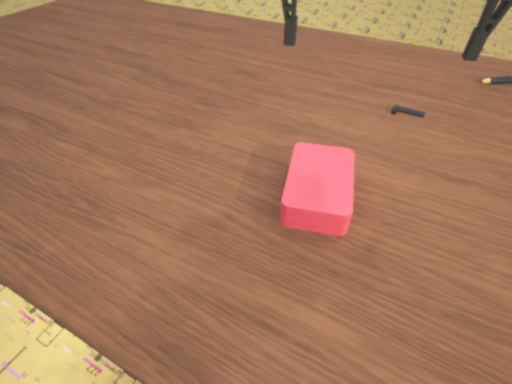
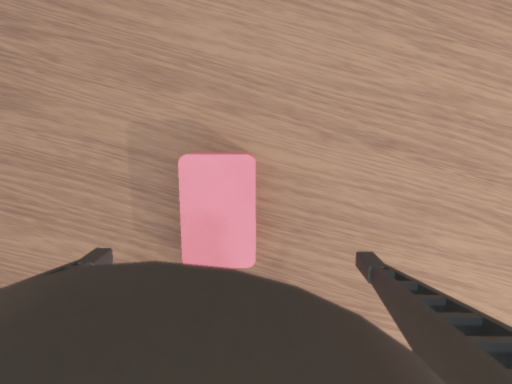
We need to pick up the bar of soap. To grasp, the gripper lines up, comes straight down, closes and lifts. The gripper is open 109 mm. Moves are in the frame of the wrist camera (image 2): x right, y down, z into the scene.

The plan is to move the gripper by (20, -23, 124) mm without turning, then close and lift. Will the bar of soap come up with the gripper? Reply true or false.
false

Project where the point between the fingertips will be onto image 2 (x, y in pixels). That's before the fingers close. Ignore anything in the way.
(268, 199)

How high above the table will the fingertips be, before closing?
13 mm
